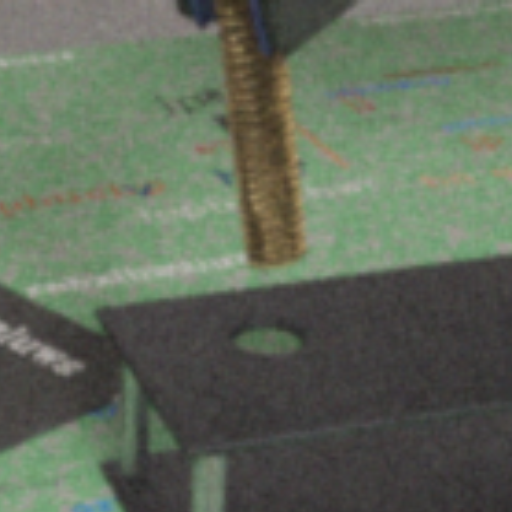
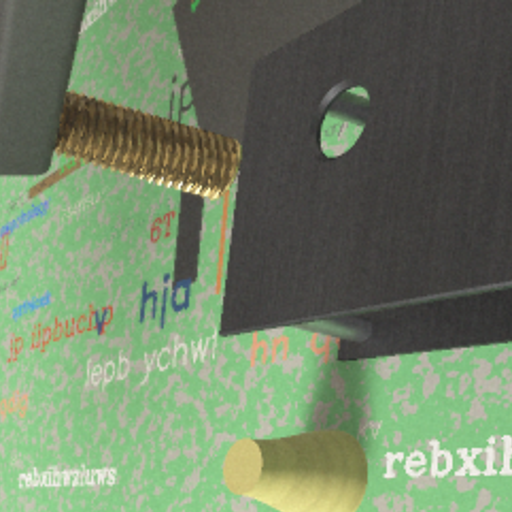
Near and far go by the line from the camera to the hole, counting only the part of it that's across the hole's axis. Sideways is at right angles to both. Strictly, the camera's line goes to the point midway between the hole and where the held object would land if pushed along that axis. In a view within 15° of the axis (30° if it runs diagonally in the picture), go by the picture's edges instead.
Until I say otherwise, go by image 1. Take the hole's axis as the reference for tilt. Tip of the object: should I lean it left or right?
Left.

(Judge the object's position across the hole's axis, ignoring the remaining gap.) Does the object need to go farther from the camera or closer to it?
Farther from the camera, by 12.0 mm.

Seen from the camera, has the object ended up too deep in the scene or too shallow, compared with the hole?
Too shallow
